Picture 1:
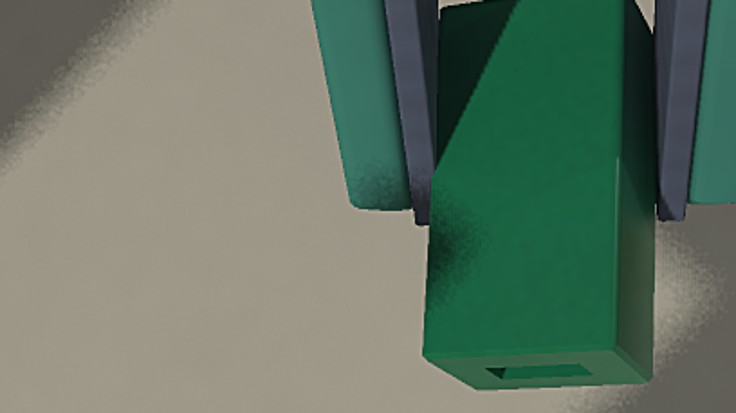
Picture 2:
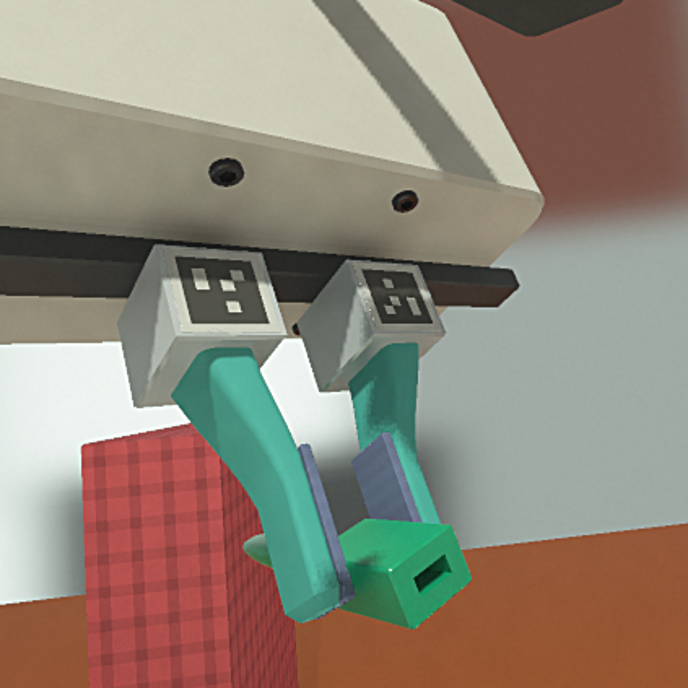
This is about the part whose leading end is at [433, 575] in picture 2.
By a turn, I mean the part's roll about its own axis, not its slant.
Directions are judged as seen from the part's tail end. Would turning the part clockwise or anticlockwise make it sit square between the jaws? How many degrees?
18° anticlockwise

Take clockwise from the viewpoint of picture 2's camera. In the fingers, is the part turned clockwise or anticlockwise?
Anticlockwise

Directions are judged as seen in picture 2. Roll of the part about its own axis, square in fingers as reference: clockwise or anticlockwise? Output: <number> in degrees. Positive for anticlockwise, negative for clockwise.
18
